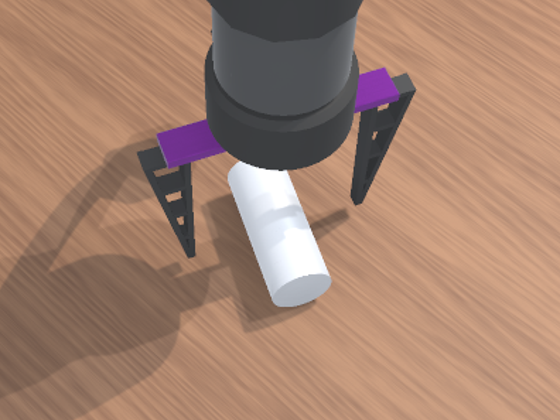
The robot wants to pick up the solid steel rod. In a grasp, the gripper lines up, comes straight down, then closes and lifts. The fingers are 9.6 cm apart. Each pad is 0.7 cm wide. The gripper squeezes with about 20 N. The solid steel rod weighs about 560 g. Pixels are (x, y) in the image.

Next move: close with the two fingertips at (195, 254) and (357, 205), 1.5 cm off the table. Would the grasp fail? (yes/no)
no
